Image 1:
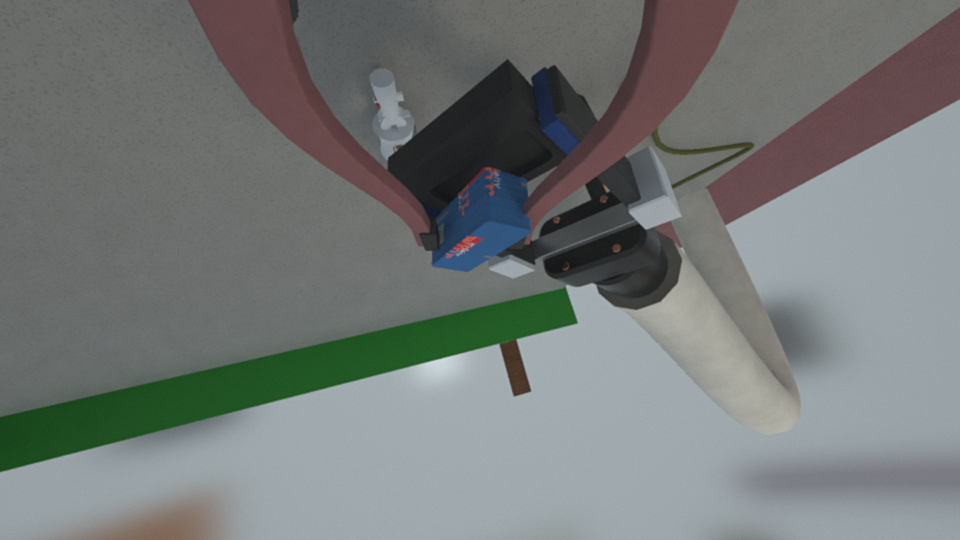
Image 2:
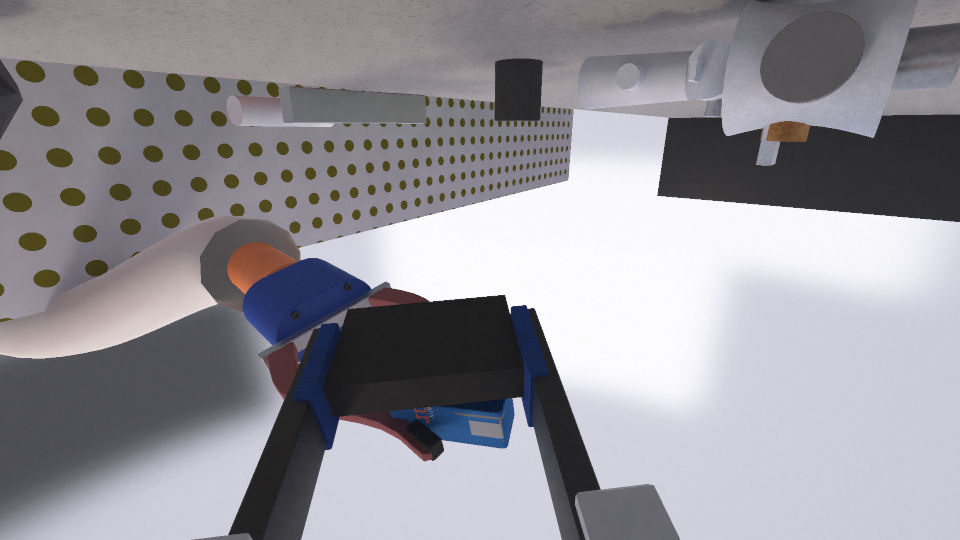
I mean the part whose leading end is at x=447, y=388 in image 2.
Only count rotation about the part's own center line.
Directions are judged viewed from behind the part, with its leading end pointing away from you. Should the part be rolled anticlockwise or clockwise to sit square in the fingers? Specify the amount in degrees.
anticlockwise, 29°
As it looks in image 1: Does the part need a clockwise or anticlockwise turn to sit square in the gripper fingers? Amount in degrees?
anticlockwise, 29°
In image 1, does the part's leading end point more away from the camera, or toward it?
away
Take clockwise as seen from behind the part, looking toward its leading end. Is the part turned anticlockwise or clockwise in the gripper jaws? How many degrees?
clockwise, 29°
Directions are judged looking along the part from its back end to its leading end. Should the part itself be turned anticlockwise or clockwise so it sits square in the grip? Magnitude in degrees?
anticlockwise, 29°
